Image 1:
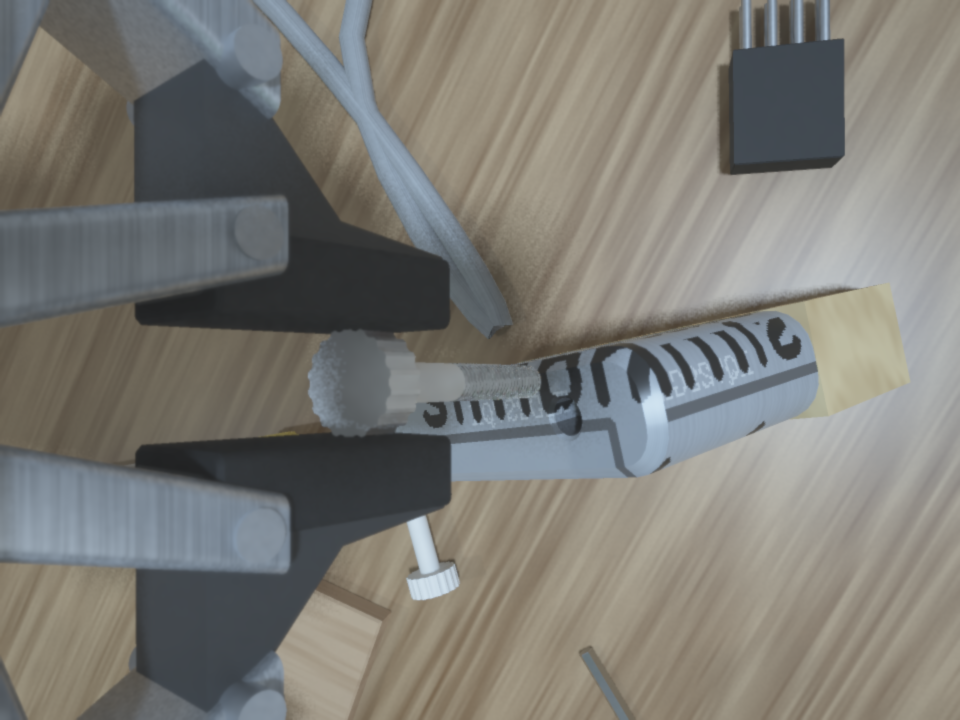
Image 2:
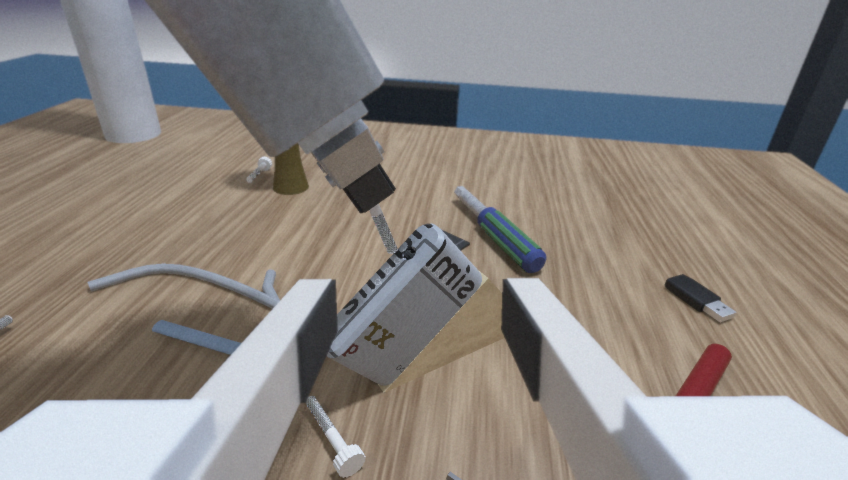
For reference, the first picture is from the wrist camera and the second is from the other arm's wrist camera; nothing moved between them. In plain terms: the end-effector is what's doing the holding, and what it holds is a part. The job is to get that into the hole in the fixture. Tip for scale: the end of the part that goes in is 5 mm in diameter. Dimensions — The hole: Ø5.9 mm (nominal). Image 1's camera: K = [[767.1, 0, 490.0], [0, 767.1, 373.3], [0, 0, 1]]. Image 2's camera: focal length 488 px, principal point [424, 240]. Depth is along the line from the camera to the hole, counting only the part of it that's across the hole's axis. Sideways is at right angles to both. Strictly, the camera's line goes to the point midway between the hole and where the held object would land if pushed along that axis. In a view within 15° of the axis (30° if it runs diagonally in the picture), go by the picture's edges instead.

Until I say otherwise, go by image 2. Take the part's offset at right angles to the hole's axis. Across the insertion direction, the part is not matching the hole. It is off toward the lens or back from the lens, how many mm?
Back from the lens, 6.4 mm.

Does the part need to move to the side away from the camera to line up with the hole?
No

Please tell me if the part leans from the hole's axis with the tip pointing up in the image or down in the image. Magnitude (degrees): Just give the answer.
Down, 20 degrees
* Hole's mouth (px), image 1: [565, 417]
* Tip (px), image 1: [527, 381]
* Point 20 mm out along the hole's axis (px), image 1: [457, 449]
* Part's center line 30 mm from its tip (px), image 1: [401, 382]
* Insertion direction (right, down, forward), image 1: [0.77, -0.17, 0.61]
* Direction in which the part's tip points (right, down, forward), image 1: [0.53, 0.00, 0.85]
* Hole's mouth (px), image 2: [408, 253]
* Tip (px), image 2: [392, 250]
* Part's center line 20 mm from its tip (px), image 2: [376, 213]
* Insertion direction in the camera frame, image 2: [0.50, 0.51, 0.70]
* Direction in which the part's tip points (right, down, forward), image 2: [0.30, 0.78, 0.55]
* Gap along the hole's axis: 2.3 mm
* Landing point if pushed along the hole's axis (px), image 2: [395, 253]
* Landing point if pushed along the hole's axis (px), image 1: [538, 378]
